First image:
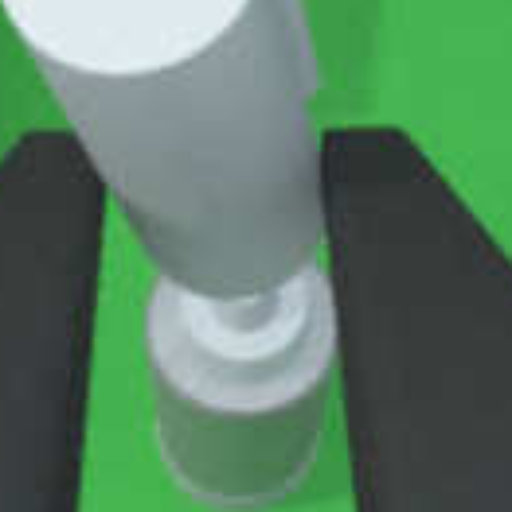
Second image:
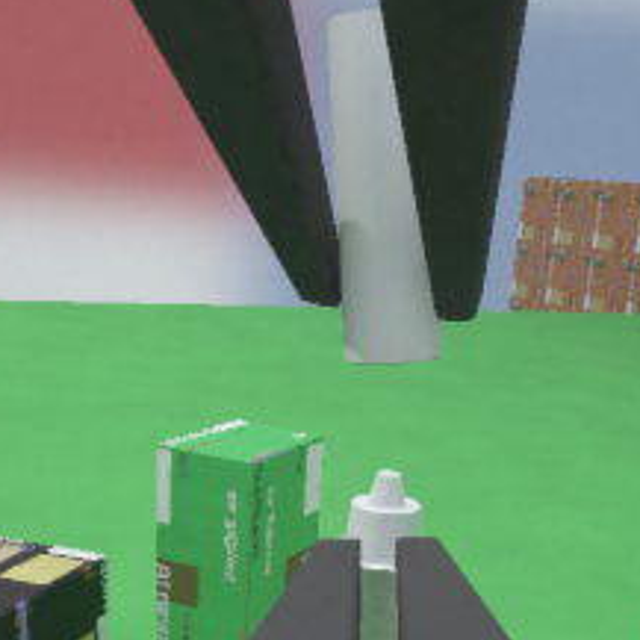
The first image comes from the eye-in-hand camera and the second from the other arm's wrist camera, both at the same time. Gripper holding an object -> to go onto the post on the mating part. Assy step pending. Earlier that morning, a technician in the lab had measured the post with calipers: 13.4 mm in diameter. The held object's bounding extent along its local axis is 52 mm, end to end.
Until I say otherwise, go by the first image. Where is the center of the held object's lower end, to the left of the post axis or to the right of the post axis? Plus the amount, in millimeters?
Left, 1.3 mm
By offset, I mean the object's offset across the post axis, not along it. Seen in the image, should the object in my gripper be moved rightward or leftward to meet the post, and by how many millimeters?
Rightward, 1.3 mm
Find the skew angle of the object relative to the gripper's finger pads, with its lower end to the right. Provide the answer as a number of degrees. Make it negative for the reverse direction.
7
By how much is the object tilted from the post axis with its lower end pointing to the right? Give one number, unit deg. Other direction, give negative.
7
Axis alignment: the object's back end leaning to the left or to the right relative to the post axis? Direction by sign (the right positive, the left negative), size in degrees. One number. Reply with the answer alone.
-7
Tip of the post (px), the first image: [244, 283]
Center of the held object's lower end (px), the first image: [232, 207]
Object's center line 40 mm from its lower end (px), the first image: [157, 22]
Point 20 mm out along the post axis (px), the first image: [247, 220]
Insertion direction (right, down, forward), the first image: [-0.02, 0.30, 0.95]
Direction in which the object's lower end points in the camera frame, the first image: [0.11, 0.30, 0.95]
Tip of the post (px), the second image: [388, 473]
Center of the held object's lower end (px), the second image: [393, 359]
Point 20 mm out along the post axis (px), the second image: [398, 358]
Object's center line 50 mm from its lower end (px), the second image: [380, 32]
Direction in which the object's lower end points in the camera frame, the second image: [0.04, 0.95, 0.31]
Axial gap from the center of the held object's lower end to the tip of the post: 19.5 mm
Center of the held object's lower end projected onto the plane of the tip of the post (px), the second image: [384, 470]
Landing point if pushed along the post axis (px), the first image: [231, 270]
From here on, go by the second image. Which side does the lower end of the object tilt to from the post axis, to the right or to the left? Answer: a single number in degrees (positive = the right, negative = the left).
7
